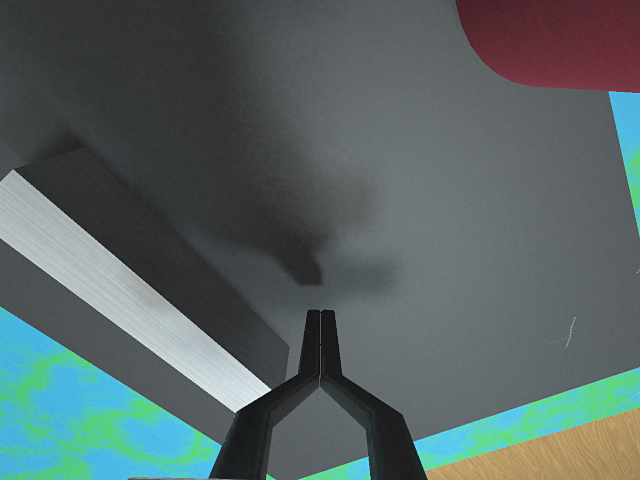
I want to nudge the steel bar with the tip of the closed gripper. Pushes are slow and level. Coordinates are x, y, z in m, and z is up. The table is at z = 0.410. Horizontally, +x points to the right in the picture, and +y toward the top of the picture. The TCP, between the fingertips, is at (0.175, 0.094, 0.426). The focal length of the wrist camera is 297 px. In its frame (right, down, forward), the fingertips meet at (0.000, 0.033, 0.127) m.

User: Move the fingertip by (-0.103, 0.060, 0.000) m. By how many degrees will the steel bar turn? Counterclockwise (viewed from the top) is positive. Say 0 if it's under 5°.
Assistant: 15
